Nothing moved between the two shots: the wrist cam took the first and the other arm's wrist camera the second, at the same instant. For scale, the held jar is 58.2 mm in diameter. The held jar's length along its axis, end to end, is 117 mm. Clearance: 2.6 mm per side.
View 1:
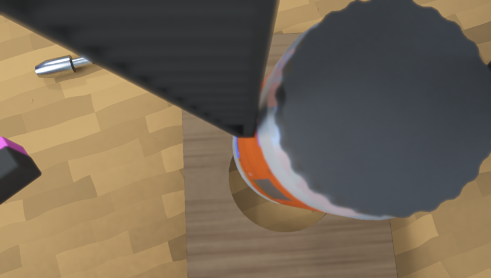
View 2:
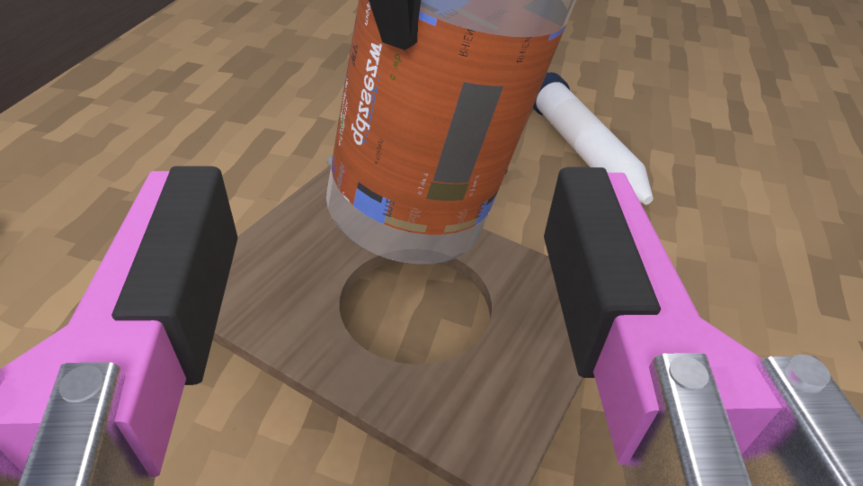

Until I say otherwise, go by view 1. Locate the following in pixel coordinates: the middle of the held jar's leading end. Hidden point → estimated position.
[292, 144]
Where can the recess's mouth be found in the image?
[284, 175]
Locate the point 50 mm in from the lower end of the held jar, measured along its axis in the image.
[319, 133]
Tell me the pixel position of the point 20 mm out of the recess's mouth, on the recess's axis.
[287, 168]
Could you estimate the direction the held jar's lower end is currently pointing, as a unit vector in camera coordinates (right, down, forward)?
[-0.11, 0.09, 0.99]
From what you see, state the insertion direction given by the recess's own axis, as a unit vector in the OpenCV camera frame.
[-0.01, 0.25, 0.97]
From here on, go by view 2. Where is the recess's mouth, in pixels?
[415, 301]
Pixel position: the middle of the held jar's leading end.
[404, 210]
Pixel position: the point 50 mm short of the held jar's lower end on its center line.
[438, 92]
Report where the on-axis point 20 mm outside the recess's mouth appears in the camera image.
[417, 267]
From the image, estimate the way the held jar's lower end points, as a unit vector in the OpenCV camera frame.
[-0.24, 0.71, 0.66]
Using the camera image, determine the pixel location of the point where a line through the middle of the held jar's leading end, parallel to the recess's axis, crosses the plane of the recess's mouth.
[402, 294]
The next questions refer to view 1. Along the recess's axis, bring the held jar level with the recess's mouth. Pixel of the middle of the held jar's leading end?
[283, 164]
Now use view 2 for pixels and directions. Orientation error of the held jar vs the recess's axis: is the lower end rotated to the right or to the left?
Left
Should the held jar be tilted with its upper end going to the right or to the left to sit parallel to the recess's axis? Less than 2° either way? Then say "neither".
Left
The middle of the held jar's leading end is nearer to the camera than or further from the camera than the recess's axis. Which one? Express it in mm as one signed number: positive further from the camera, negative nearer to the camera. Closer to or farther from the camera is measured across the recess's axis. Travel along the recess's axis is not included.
3.4
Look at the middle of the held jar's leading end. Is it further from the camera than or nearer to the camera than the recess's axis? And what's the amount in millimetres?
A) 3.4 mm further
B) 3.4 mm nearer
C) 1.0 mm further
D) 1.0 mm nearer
A
